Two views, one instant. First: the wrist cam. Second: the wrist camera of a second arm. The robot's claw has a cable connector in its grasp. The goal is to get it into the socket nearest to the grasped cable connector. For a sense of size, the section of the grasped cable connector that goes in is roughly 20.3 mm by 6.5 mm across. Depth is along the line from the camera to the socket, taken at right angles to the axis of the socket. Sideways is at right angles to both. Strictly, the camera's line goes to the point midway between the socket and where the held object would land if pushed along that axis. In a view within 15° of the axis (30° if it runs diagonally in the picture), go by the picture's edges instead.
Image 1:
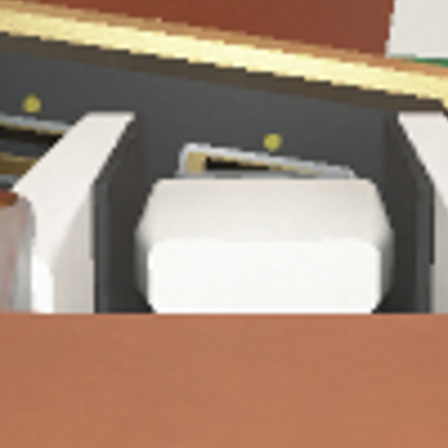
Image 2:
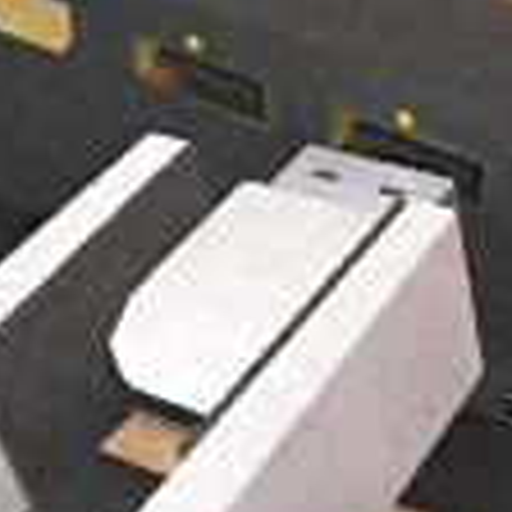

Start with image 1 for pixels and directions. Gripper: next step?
Twist the cable connector 9.0° clockwise, as seen from its tail end. Then slide it straight in.
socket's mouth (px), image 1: (264, 188)
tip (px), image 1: (264, 197)
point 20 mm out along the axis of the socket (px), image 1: (264, 226)
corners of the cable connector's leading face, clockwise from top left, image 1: (182, 171), (347, 171), (346, 222), (182, 222)
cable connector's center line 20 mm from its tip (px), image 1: (264, 237)
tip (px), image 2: (384, 182)
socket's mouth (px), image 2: (407, 157)
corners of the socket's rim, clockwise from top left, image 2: (333, 108), (483, 164), (483, 207), (335, 150)
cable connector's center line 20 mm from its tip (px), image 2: (288, 289)
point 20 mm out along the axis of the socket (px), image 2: (314, 260)
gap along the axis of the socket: 5.3 mm
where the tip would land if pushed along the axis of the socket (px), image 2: (407, 156)
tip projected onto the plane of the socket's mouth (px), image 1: (265, 188)
